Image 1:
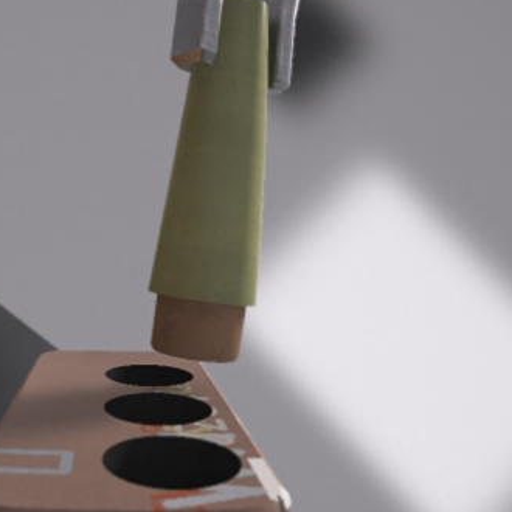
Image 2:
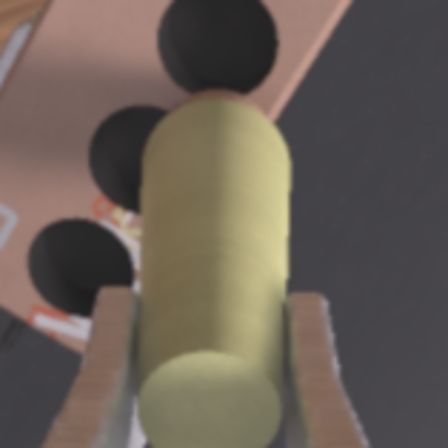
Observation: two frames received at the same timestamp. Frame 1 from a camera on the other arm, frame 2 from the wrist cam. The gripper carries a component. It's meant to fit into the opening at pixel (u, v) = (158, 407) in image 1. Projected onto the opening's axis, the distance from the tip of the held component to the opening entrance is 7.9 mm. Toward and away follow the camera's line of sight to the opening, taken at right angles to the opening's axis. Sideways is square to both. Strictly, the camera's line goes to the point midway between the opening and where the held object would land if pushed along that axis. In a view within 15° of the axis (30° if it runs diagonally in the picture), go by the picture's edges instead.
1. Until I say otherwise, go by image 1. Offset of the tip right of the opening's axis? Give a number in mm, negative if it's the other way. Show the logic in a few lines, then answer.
Tip at x=194, y=353, opening at x=158, y=407
Gap along the axis ≈ 7.9 mm
Pushed straight in, it lands at x=192, y=389
Its miss has a component of 33.1 px right
Scale that way ≈ 5.01 px/mm
Offset = 33.1 / 5.01 = 6.6 mm
Answer: 6.6
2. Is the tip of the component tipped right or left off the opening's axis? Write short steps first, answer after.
Tip at x=194, y=353
50 mm back along its center line: x=224, y=115
If it were straight, that would be at x=202, y=110
The difference has a component of 23.3 px right
At about 4.89 px/mm, that's 23.3 / 4.89 = 4.8 mm
Its back end leans asin(4.8 / 50) = 6° that way, so its tip points left
Answer: left
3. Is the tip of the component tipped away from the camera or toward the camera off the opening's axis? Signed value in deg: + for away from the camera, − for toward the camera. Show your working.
If it were straight, the component would be seen about 78° from end-on
It's seen about 81° from end-on
Its back end leans 81 - 78 = 3° away from the camera, so its tip points toward the camera
Answer: -3
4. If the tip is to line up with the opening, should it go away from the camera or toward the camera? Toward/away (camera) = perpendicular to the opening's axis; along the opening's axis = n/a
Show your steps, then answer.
Image 1: tip at x=194, y=353, opening at x=158, y=407
Image 2: tip at x=216, y=143, opening at x=145, y=161
Let g be the gap along the axis, d the offset away from image 1's camera, and s the offset to the right in image 1
s ≈ 6.6 mm
In image 1 it looks 11.5 mm out along the axis: 0.95 g + 0.3 d - 0.01 s = 11.5
In image 2 it looks -8.1 mm out along the axis: 0.38 g - 0.91 d + 0.16 s = -8.1
Solving: g = 7.9 mm, d = 13.4 mm
Answer: toward
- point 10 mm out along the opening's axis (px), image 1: x=160, y=355
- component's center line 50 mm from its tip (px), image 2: x=212, y=287
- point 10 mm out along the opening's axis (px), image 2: x=134, y=182
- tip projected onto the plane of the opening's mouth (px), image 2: x=222, y=128
